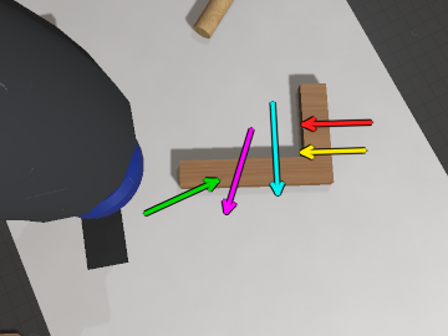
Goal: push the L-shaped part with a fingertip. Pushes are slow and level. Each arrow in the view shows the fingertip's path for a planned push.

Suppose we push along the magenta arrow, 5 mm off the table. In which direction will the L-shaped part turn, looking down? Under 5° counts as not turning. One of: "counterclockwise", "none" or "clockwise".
counterclockwise
